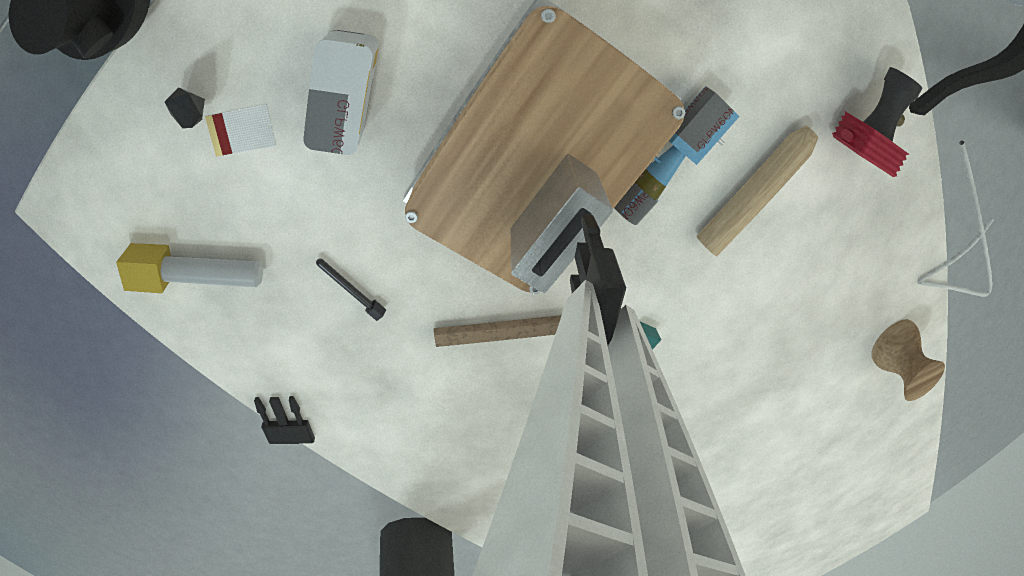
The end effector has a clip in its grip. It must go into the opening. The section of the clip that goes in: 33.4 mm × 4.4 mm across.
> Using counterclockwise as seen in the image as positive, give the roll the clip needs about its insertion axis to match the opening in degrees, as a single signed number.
-28.6
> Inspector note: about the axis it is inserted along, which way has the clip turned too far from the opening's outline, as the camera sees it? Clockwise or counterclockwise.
counterclockwise
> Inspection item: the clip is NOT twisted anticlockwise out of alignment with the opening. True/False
False
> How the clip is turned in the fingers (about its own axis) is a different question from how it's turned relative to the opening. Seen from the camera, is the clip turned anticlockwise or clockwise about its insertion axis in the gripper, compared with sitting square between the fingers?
Anticlockwise
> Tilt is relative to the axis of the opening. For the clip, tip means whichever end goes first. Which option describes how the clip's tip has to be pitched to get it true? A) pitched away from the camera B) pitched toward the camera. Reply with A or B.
A
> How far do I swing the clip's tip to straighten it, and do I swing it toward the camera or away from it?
5.1°, away from the camera
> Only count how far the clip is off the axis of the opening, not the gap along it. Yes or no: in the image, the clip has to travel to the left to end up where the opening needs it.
Yes
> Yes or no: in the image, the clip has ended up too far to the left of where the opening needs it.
No
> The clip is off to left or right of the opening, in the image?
Right
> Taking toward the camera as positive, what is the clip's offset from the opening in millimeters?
2.4 mm
